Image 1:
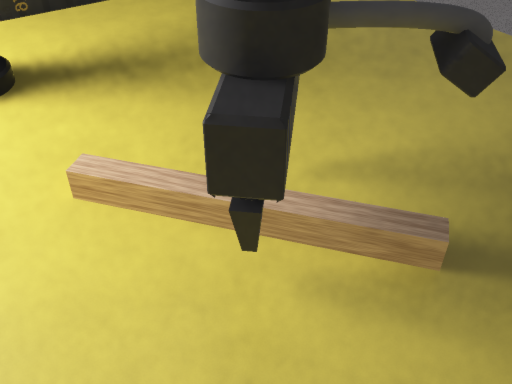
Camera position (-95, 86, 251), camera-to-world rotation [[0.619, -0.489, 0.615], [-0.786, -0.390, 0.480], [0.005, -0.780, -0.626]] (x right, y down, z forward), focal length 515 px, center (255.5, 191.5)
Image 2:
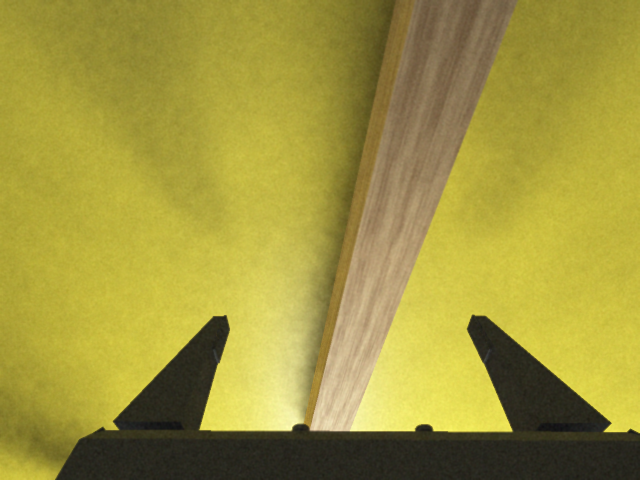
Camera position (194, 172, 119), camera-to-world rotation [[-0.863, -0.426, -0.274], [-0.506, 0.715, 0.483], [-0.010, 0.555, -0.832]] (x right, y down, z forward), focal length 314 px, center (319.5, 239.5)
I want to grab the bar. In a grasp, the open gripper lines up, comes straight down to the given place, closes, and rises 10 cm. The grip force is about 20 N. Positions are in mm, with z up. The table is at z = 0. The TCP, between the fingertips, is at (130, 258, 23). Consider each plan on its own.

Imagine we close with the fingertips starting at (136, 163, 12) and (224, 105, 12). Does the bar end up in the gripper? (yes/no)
no

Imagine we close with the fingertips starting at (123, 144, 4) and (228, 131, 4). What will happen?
It slips out as the fingers close.

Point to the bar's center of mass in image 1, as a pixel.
(246, 207)
